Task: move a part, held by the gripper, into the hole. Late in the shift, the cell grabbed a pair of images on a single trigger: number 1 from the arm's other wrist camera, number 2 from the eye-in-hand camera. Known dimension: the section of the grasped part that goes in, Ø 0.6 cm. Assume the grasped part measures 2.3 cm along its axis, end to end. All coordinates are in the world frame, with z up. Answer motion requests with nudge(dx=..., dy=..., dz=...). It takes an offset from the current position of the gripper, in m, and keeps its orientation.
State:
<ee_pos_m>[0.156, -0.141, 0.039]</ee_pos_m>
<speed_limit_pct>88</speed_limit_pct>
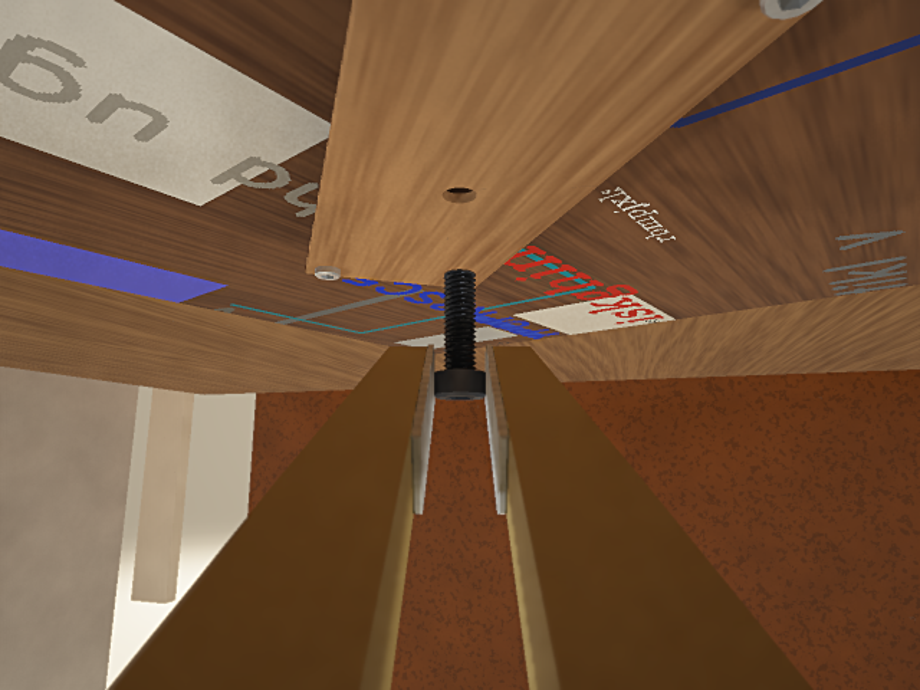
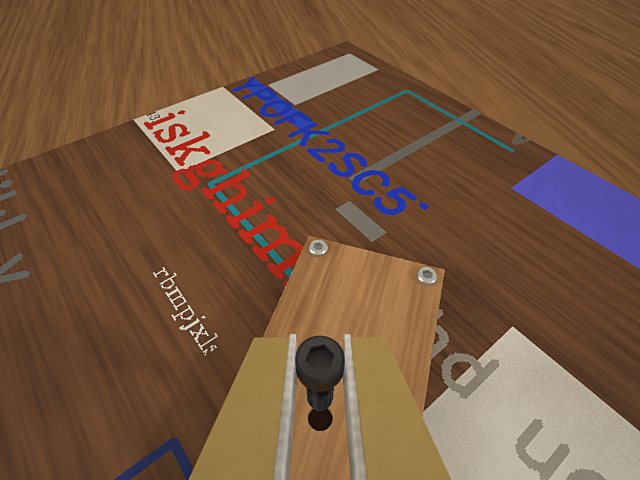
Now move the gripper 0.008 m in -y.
nudge(dx=0.000, dy=-0.008, dz=0.000)

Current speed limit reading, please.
88%
